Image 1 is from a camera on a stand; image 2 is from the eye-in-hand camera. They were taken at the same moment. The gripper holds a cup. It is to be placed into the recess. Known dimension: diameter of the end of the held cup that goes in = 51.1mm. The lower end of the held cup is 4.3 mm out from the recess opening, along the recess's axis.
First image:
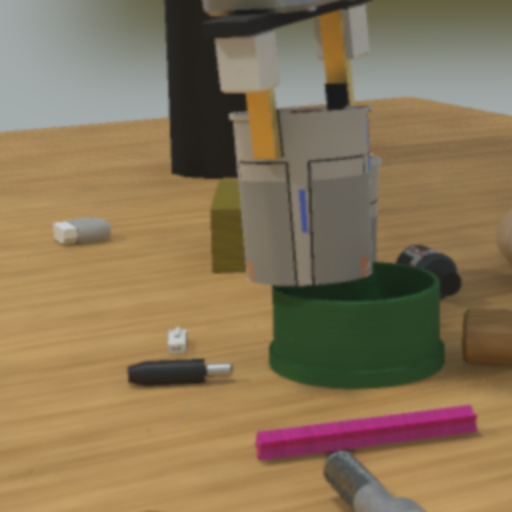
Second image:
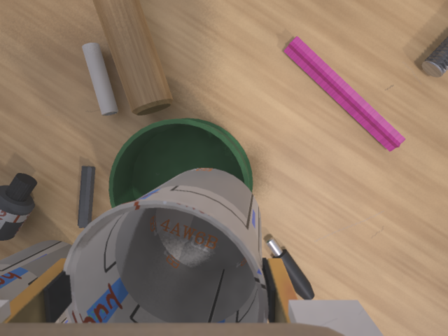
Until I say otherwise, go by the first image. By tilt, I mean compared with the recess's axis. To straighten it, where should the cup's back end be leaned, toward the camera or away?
It should be leaned toward the camera.

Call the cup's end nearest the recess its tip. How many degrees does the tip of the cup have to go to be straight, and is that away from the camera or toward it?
5°, away from the camera

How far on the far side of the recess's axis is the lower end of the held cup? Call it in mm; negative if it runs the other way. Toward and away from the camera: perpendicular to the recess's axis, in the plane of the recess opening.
-6.1

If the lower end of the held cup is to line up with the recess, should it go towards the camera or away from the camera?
Away

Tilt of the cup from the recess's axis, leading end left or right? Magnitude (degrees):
2° right

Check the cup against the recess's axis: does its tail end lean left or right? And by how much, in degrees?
2° left
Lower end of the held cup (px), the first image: (309, 274)
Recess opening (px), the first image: (355, 280)
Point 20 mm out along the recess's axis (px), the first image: (355, 233)
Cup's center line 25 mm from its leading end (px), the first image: (306, 213)
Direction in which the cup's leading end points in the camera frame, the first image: [0.06, 0.99, 0.12]
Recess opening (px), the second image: (178, 191)
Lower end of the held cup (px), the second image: (206, 221)
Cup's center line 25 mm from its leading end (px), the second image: (195, 242)
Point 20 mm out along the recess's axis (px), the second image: (168, 198)
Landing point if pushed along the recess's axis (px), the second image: (207, 219)
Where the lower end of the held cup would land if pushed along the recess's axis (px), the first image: (309, 285)

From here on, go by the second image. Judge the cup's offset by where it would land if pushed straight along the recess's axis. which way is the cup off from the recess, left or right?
right
